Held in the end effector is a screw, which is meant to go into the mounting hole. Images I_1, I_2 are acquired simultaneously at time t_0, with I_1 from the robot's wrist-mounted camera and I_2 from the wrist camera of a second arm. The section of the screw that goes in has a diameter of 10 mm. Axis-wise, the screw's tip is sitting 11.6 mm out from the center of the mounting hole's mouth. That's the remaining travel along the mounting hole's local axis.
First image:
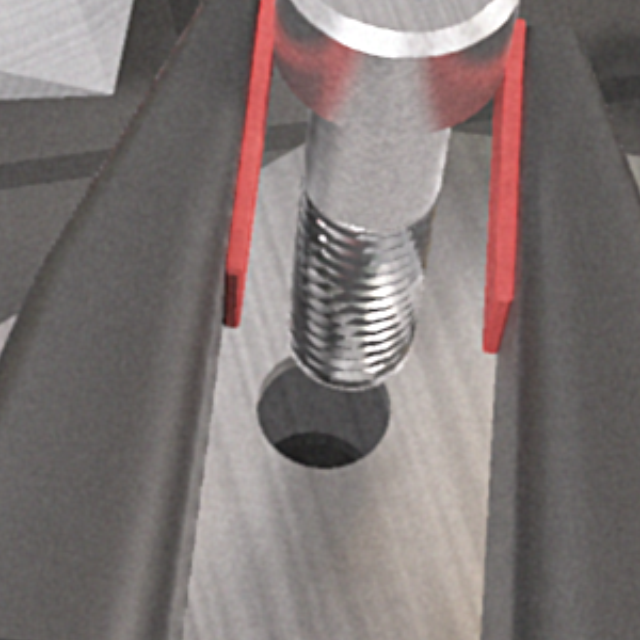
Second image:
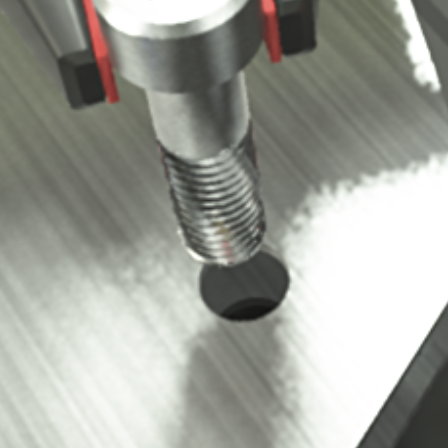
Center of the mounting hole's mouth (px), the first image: [323, 407]
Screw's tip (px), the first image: [349, 336]
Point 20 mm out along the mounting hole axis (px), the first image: [341, 272]
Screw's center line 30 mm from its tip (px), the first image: [382, 100]
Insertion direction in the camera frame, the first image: [-0.11, 0.68, 0.72]
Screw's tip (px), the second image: [223, 230]
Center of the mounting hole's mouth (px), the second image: [244, 280]
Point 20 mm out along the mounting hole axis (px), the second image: [227, 188]
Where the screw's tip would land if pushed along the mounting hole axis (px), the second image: [233, 281]
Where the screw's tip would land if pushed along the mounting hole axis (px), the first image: [339, 411]
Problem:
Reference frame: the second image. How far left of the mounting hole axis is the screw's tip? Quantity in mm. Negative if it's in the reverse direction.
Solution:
1.3
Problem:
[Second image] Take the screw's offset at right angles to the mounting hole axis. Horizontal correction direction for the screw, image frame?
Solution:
right
